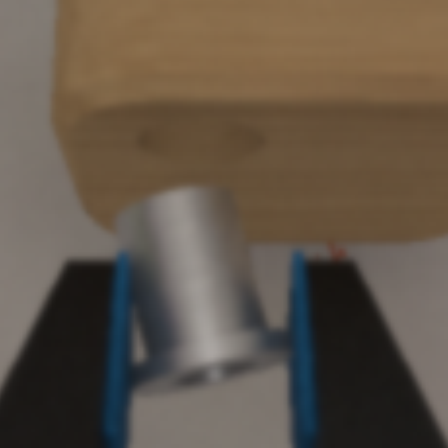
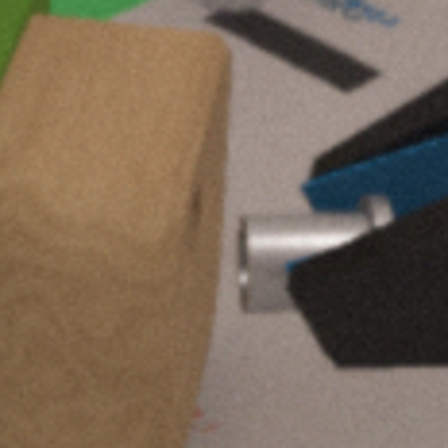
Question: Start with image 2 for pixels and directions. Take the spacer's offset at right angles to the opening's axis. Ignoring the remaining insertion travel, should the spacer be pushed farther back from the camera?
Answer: Yes.

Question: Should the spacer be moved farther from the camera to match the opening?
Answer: Yes

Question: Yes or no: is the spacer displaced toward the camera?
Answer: Yes

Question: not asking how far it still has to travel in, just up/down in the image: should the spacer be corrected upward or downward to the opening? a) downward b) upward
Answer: b

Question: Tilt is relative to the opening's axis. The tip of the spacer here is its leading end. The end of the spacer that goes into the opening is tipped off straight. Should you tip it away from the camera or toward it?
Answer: away

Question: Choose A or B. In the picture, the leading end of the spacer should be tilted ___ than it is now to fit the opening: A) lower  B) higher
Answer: B
